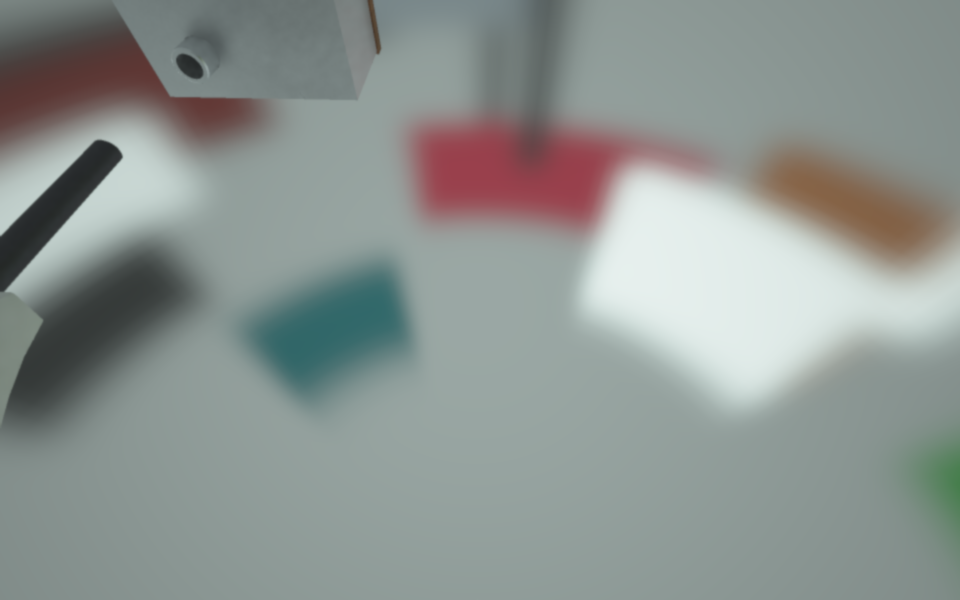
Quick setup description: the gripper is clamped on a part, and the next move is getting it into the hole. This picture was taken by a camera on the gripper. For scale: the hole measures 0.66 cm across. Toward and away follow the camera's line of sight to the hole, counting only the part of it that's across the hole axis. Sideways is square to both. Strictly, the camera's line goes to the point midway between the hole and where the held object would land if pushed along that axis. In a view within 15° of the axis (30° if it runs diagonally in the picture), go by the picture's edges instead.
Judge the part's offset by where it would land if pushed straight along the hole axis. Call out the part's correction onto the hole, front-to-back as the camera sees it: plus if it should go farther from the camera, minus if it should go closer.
-2 mm
